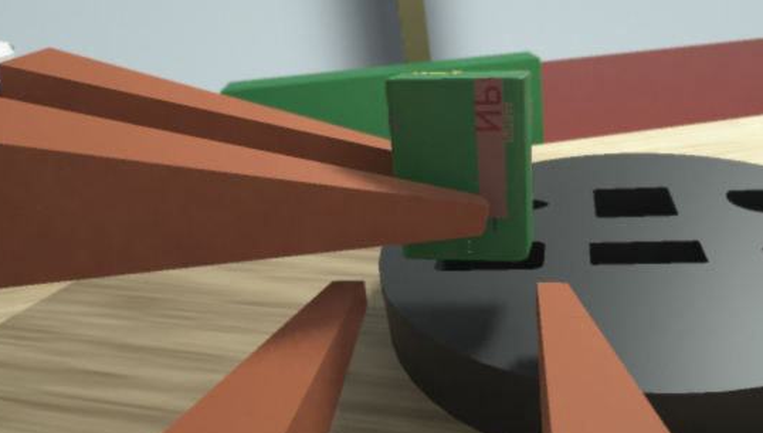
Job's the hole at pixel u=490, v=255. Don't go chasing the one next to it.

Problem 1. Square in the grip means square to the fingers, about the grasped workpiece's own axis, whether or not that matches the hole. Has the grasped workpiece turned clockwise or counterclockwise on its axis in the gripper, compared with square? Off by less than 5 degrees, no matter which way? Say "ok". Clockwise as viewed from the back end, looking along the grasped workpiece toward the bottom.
clockwise

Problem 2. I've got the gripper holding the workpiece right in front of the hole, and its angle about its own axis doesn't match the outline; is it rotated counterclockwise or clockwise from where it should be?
It's rotated 3° clockwise from where it should be.

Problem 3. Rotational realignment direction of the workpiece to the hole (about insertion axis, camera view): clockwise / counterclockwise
counterclockwise

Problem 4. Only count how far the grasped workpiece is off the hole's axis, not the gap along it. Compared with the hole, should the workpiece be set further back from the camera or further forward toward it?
Further back

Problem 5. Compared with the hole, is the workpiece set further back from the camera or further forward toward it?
Further forward

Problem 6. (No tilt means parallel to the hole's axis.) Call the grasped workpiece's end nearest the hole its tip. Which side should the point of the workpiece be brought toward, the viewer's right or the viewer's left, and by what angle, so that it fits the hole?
The viewer's right, 3°

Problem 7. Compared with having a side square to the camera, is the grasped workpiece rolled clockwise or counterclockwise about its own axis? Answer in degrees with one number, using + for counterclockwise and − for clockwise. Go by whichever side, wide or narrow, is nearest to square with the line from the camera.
-13

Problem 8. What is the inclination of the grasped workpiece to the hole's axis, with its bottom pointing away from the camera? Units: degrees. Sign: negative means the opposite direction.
-5
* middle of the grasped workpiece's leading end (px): (469, 247)
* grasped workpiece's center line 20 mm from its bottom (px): (465, 177)
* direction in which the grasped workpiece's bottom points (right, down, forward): [0.03, 0.93, 0.37]
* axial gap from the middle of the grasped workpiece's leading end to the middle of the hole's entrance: 14.7 mm
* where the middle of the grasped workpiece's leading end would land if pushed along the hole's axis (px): (474, 293)
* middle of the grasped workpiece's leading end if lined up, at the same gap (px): (487, 213)
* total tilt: 6 degrees
